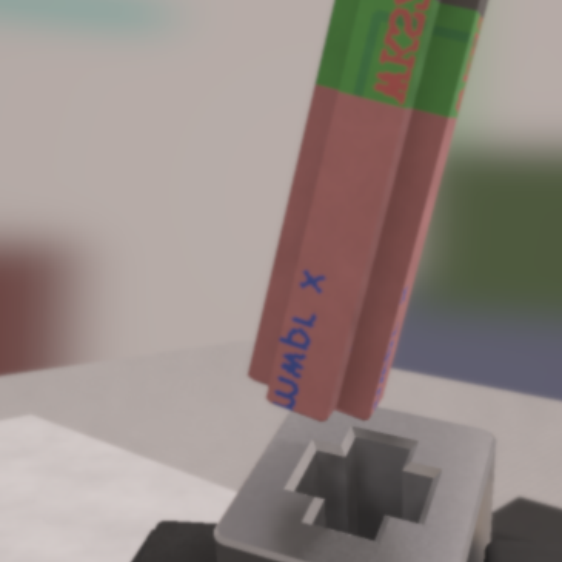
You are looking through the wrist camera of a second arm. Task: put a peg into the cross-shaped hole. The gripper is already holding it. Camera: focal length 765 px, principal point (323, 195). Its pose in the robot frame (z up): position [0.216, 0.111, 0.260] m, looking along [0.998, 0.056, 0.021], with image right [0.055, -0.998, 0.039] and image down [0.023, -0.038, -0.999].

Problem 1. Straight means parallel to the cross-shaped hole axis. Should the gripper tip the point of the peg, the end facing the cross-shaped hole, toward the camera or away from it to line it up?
Away from it
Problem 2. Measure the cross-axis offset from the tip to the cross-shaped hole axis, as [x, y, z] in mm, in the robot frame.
[-2.2, -4.6, -0.7]
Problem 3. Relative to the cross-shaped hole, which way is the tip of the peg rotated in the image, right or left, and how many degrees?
Left, 15.6 degrees
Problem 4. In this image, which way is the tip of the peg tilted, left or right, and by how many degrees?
Left, 15.6 degrees
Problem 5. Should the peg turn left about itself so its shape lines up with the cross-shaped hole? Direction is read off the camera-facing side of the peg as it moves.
Yes
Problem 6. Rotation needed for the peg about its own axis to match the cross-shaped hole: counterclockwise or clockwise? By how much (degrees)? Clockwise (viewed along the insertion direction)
Clockwise, 2.2°
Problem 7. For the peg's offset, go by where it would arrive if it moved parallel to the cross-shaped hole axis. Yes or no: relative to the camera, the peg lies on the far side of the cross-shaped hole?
Yes
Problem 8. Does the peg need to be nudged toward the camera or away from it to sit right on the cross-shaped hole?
Toward it
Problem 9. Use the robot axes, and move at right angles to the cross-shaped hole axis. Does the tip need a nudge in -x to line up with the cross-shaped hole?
Yes
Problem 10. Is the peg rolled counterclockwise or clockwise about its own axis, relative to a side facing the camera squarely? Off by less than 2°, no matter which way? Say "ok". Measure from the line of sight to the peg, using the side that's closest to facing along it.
Clockwise
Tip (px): (314, 391)
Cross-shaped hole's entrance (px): (364, 479)
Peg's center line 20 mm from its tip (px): (364, 190)
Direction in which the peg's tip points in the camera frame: [-0.23, 0.96, 0.17]
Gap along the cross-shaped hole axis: 8.5 mm
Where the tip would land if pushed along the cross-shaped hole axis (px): (318, 461)
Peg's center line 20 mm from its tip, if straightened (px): (304, 199)
